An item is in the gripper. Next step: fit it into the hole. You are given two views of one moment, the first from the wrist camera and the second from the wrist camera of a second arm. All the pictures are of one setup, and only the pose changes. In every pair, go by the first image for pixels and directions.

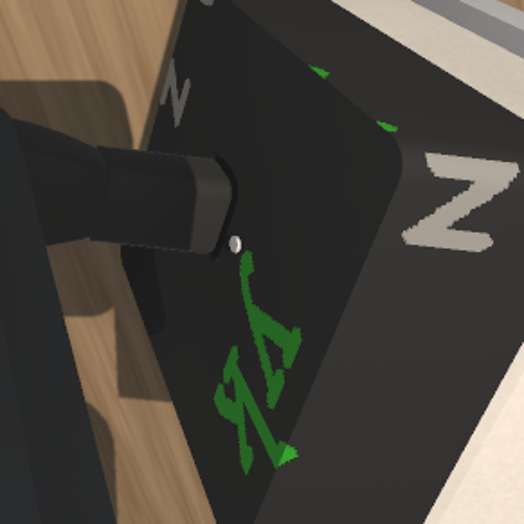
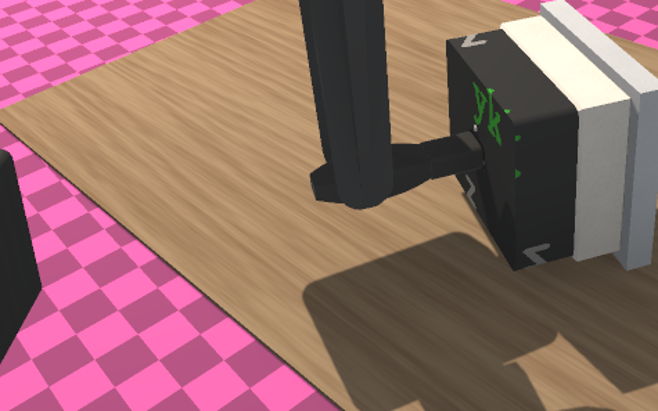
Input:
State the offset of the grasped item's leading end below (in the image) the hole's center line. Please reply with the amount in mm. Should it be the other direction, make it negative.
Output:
0.0
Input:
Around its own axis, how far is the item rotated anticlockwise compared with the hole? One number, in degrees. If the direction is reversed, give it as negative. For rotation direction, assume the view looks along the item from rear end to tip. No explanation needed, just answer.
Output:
0
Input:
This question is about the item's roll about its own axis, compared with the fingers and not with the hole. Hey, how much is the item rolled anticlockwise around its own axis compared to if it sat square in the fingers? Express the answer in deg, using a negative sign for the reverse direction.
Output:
0
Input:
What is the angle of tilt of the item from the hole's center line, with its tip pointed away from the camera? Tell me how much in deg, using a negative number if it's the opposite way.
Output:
0
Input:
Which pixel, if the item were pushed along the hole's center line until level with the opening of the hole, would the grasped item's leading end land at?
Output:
[212, 205]

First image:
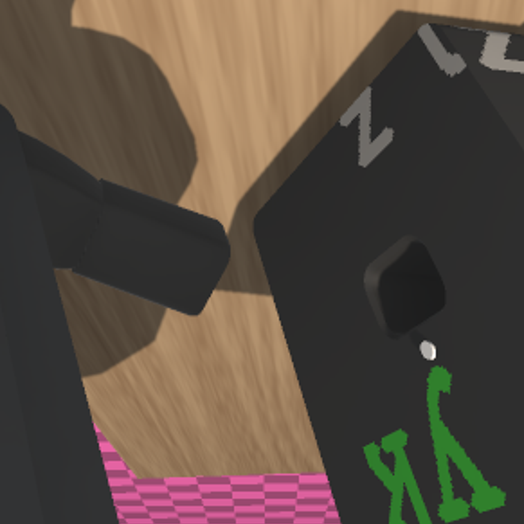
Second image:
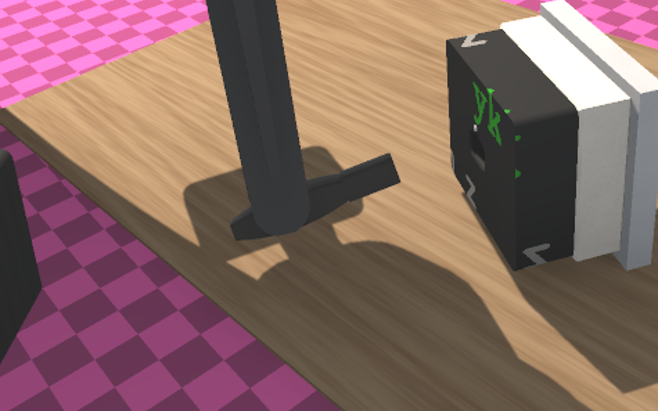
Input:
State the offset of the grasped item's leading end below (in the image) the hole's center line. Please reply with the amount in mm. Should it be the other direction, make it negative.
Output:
0.3
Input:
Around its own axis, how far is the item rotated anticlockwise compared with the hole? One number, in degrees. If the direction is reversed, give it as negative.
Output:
24
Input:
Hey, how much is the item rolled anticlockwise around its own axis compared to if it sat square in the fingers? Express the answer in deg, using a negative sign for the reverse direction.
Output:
1
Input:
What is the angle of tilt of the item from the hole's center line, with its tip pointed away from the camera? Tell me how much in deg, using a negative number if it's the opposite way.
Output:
-3
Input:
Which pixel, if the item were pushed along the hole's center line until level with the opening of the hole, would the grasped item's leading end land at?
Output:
[402, 290]

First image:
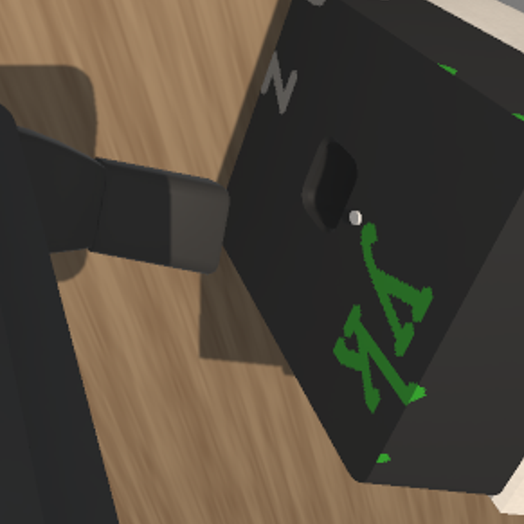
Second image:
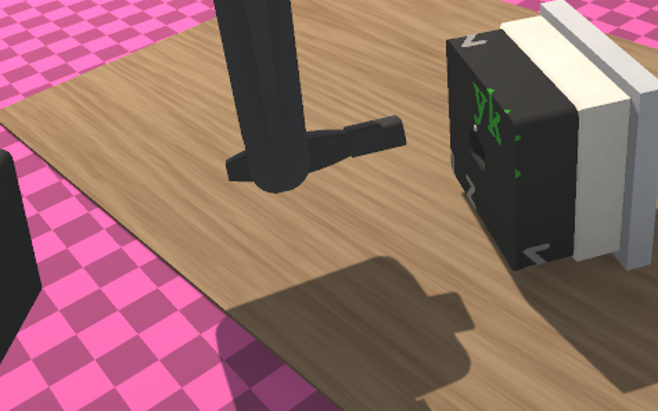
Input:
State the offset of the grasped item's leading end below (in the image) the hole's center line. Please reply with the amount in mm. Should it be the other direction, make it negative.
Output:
7.7
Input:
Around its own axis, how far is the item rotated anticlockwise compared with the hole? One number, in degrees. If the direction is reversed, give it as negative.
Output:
23
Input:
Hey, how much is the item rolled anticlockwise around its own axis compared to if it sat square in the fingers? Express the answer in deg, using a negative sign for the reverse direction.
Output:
22
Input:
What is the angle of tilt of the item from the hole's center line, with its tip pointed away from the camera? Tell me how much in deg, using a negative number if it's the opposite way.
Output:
-1
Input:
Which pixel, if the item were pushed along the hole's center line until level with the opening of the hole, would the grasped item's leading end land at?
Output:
[379, 244]

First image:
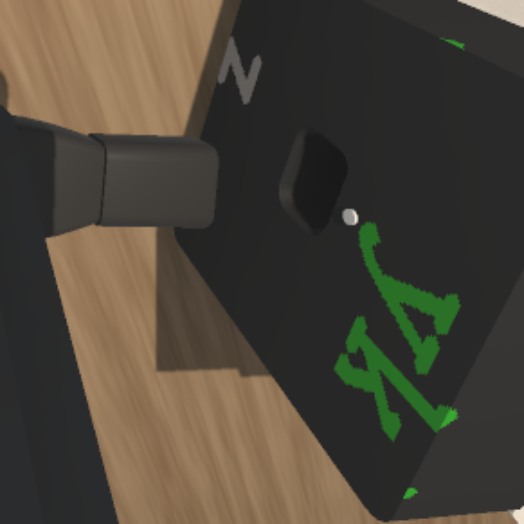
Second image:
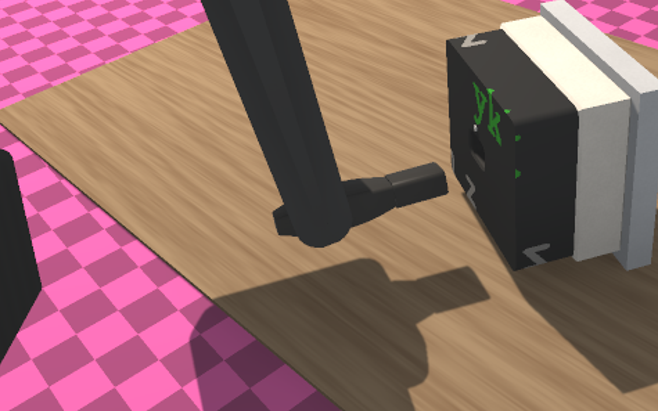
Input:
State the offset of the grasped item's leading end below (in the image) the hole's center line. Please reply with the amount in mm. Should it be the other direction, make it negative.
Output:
0.4
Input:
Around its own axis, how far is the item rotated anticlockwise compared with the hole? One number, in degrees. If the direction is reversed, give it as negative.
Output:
17
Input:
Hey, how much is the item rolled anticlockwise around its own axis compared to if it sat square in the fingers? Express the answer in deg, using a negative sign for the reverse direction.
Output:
17
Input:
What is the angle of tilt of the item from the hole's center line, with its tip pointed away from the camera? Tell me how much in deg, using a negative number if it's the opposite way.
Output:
-2
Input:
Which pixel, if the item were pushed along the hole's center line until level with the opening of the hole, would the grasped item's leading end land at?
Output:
[281, 182]
